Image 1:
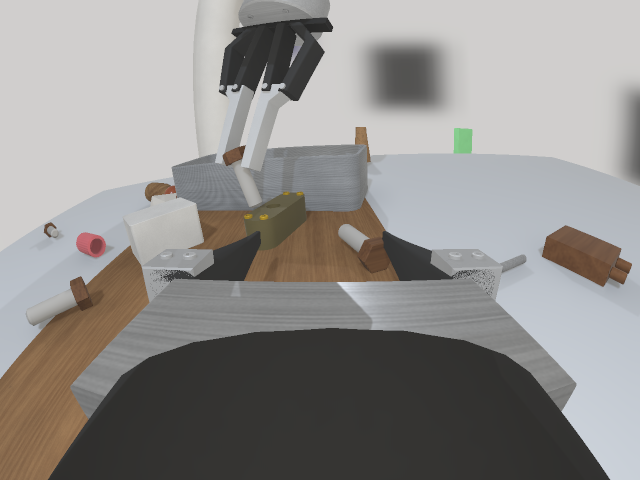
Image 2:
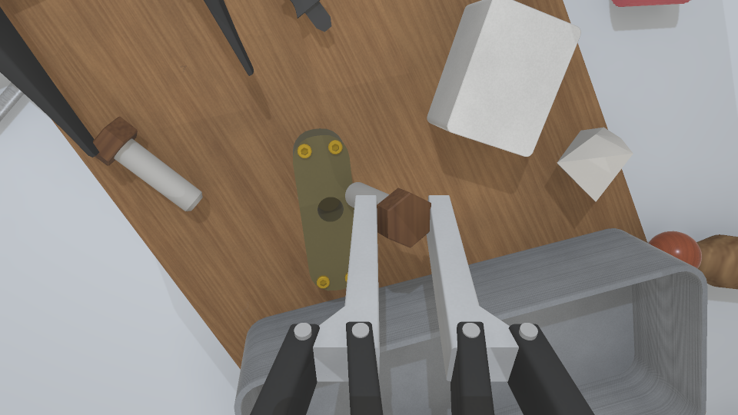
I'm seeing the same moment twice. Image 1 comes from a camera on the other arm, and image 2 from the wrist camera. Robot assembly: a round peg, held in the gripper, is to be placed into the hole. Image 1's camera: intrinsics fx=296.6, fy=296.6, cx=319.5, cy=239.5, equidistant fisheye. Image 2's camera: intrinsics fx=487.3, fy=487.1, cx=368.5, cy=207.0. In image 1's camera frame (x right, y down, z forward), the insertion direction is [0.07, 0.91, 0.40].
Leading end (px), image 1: (256, 206)
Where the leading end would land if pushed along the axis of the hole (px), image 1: (256, 207)
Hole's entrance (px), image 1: (273, 205)
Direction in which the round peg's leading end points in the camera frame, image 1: [0.35, 0.90, 0.28]
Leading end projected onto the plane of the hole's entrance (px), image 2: (354, 193)
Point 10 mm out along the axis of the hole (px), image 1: (271, 193)
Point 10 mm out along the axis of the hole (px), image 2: (332, 216)
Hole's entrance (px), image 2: (330, 209)
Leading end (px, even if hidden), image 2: (355, 194)
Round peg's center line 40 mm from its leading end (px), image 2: (401, 216)
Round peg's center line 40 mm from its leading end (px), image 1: (236, 157)

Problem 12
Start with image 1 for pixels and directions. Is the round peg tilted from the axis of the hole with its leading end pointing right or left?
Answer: Right

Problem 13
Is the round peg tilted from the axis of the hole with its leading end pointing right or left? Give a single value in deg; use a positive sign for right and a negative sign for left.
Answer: 15
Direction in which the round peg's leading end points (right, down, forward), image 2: [-0.44, -0.23, 0.87]

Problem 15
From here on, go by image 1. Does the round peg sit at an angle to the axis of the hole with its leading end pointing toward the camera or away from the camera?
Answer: Toward

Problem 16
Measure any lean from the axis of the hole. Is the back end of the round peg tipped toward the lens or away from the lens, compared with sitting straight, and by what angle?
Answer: Away from the lens, 10°

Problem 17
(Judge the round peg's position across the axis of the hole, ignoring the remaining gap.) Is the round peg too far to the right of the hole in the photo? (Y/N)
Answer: N

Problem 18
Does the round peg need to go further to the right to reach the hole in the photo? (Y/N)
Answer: Y

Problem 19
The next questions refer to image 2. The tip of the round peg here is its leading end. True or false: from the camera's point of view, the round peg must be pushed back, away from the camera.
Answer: True

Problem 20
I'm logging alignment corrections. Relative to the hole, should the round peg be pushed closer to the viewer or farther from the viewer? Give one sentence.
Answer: It should be pushed farther from the viewer.
